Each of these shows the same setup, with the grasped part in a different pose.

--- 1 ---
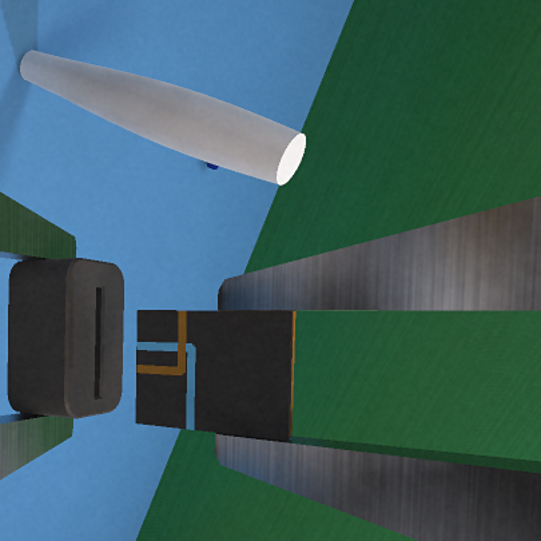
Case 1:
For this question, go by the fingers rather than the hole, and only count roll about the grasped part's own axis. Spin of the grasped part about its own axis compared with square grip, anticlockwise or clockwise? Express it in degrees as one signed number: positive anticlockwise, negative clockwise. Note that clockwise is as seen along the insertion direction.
0
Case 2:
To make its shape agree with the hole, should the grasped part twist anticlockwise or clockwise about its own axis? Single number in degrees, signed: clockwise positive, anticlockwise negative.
1
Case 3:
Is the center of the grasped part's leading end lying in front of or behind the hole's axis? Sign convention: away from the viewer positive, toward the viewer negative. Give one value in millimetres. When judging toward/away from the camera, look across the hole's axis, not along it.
-2
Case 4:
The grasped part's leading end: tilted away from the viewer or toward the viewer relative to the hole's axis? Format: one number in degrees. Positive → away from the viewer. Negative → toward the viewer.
0
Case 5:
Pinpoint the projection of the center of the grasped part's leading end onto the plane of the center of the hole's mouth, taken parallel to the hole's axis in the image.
(93, 364)

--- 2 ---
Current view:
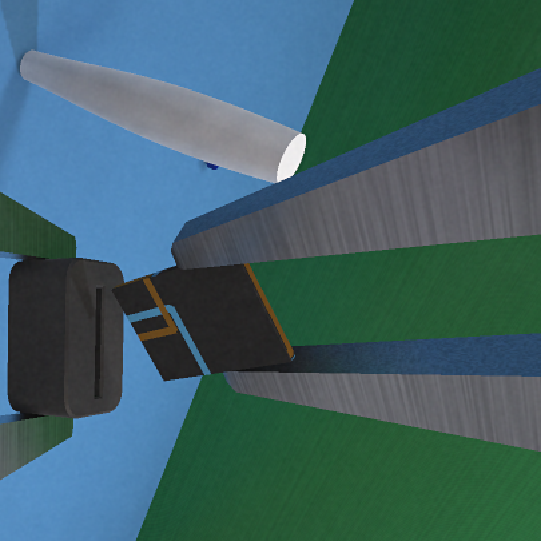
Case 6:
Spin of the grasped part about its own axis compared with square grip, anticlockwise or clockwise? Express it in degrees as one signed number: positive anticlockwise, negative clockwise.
-9
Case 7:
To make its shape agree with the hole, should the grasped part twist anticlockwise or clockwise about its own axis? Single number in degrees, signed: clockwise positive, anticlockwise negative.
31
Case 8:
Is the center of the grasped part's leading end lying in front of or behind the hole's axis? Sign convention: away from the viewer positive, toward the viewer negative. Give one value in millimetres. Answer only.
2
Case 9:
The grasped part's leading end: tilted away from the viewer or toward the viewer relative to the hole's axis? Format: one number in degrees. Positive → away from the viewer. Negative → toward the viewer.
16
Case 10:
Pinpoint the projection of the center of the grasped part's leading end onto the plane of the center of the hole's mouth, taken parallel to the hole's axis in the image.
(103, 333)

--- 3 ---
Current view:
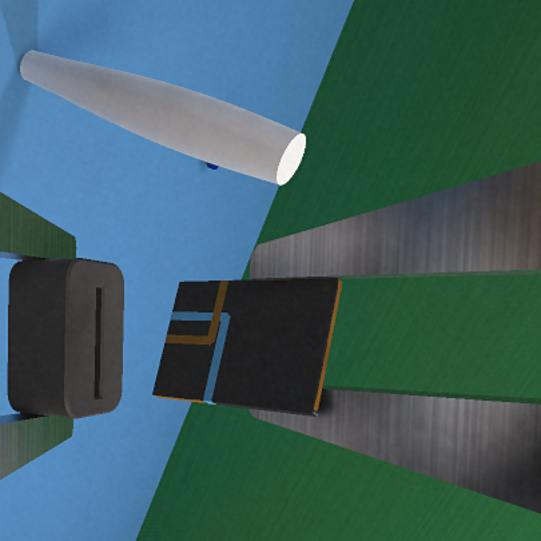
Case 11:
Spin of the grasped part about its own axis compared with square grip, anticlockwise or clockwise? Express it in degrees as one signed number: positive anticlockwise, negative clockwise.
-20
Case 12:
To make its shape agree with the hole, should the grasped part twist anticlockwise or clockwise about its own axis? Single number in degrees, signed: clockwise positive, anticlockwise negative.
-20
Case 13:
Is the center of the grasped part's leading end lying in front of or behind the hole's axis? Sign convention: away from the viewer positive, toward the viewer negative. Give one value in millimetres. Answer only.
-5
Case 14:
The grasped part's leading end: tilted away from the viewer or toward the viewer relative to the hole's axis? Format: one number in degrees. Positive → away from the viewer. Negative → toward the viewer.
9
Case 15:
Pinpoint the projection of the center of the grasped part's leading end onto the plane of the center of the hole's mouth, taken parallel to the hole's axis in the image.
(86, 336)

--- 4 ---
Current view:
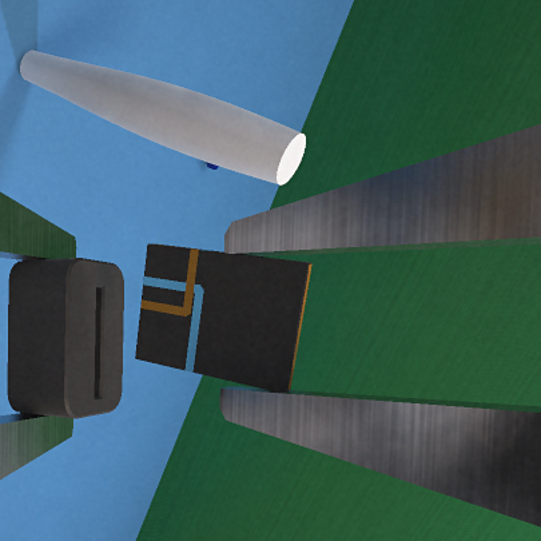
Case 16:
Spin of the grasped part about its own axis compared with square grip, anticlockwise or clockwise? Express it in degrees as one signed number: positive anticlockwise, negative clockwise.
7
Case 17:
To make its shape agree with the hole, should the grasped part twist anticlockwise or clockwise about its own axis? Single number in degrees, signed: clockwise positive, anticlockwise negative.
7
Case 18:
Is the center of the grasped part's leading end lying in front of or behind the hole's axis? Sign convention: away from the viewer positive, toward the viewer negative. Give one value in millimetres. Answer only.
-5
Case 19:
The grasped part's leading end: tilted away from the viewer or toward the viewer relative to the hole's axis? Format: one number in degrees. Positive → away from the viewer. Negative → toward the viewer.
0
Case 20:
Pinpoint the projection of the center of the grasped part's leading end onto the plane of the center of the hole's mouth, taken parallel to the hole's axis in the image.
(89, 302)

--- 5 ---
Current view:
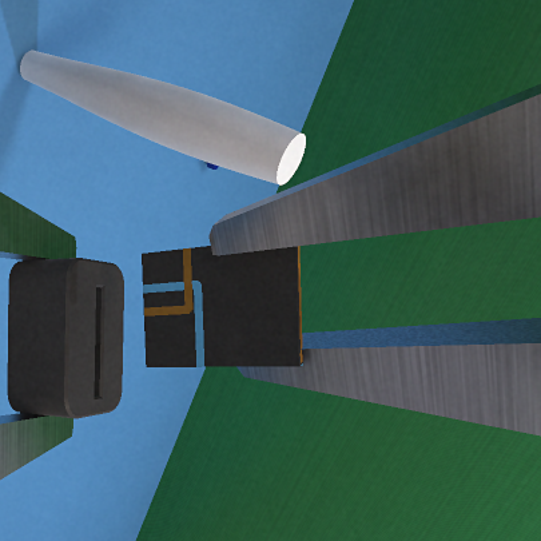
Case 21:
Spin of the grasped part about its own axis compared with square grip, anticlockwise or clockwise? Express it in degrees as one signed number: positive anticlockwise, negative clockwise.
-22
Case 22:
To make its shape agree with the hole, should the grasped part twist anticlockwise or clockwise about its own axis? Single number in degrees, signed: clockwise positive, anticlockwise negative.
2
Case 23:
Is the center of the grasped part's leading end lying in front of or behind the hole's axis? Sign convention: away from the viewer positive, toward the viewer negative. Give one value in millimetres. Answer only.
-1
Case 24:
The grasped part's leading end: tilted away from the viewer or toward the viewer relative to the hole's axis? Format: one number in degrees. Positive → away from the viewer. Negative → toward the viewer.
1
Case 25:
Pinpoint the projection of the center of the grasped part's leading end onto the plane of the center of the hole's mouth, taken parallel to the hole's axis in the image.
(98, 310)

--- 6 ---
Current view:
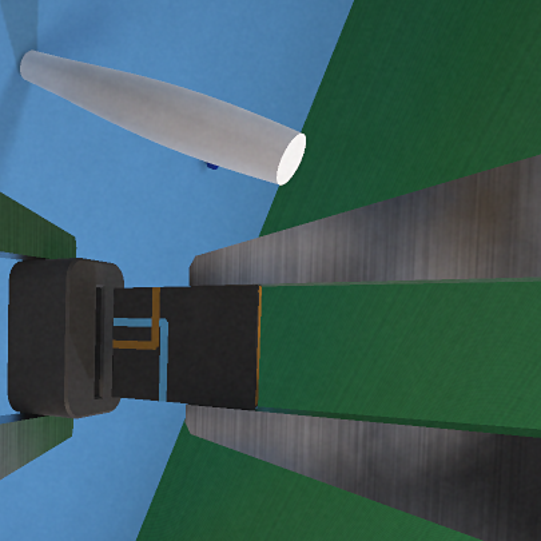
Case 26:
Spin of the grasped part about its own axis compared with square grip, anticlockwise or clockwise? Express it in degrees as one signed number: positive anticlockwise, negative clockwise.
0
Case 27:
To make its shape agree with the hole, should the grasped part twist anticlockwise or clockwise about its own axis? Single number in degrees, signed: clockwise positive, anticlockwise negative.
0
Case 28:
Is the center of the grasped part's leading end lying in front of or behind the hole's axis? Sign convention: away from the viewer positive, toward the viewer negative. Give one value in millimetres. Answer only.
0
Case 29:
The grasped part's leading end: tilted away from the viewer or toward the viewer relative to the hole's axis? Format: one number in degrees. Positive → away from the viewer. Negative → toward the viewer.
0
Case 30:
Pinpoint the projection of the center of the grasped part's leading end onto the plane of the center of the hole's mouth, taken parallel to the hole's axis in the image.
(99, 342)

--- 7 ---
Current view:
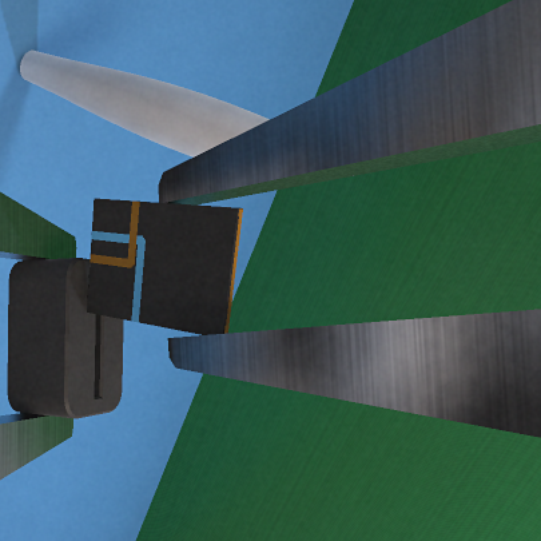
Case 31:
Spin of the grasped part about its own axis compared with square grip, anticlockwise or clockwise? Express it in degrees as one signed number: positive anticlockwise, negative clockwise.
8
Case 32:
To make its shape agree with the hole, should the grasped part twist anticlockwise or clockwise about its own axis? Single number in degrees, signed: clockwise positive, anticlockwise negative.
8
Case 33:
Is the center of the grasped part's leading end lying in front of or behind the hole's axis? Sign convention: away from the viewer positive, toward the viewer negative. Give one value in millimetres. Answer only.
-6
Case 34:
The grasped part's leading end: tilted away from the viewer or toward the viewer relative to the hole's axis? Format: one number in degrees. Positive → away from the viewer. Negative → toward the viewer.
3
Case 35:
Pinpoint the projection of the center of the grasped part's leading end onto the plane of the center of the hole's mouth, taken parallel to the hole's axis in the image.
(84, 256)

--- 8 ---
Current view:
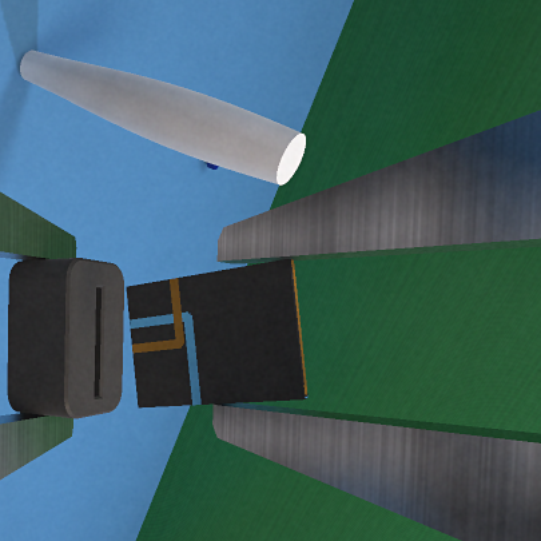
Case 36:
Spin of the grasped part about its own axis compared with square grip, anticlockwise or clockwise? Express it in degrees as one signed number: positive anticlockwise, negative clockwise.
1
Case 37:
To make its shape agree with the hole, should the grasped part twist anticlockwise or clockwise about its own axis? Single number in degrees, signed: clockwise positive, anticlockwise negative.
1
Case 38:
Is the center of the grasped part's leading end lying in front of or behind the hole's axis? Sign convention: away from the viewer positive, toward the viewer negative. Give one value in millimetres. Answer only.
-11
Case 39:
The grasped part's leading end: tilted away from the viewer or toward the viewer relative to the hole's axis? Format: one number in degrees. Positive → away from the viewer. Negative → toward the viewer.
0
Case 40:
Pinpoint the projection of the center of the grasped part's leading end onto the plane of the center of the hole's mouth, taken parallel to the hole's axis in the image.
(72, 344)
